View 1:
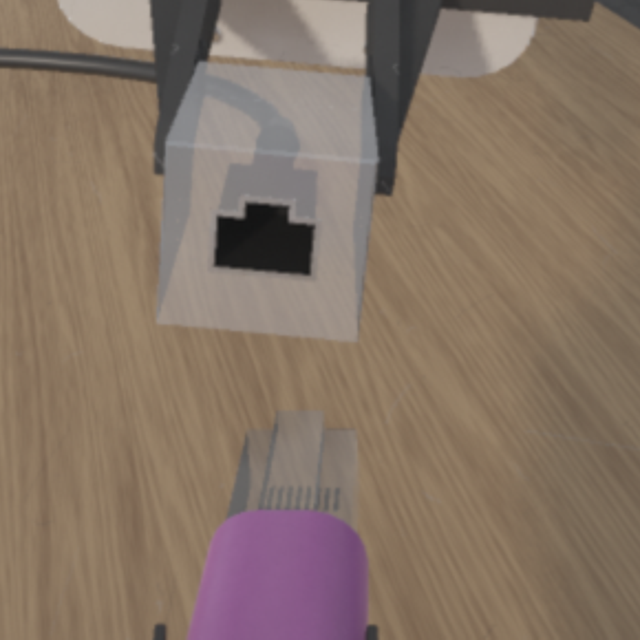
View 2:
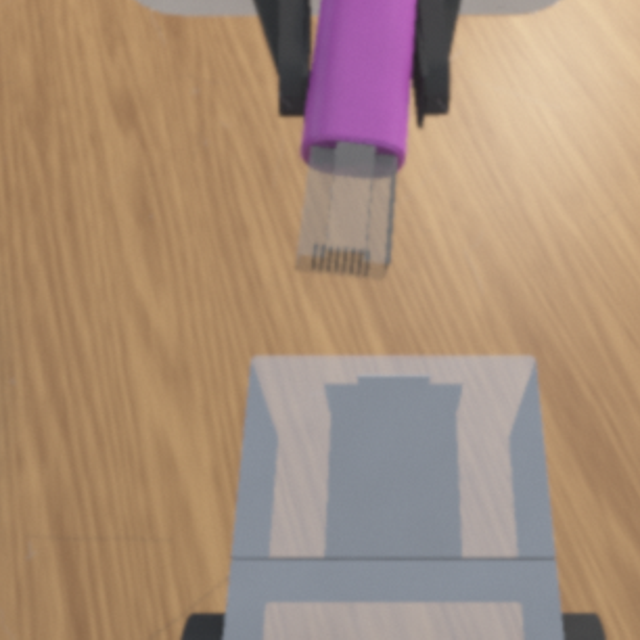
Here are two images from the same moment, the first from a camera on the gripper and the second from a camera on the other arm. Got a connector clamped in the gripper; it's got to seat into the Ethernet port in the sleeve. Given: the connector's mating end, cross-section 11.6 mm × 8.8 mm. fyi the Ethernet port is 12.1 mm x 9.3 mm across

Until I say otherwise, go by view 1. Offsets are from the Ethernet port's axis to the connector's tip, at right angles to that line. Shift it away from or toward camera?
Toward
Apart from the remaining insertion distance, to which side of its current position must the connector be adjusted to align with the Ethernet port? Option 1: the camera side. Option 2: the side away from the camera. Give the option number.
1
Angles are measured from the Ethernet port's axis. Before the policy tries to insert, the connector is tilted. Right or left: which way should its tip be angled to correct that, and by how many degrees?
Left, 4 degrees
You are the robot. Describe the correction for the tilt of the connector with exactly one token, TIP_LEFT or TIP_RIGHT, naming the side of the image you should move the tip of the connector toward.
TIP_LEFT
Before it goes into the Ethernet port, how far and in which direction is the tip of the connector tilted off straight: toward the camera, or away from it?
5° away from the camera
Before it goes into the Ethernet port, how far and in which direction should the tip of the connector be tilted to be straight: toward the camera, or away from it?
5° toward the camera
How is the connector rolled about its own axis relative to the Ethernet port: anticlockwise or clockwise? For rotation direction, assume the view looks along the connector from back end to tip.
Anticlockwise
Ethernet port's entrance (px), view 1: (264, 245)
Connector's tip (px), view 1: (303, 456)
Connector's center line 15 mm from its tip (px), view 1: (289, 563)
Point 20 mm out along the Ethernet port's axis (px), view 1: (250, 344)
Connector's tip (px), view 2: (341, 267)
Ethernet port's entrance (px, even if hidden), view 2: (393, 398)
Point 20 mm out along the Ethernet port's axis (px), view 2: (393, 218)
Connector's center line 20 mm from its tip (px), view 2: (355, 127)
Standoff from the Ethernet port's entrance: 19.8 mm
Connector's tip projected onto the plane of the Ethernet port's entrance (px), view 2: (335, 434)
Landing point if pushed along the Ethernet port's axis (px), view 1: (308, 342)
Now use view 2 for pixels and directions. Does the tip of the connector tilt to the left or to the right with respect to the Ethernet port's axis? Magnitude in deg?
4 deg left
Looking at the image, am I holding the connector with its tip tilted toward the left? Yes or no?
Yes
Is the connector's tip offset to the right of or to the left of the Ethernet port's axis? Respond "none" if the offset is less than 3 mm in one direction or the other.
Left
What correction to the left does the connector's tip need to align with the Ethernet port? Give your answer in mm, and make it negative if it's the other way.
-6.1
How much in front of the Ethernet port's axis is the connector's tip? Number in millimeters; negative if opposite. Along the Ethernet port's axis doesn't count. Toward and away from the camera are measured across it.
-13.2
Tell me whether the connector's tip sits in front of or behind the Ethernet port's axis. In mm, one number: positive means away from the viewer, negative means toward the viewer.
13.2
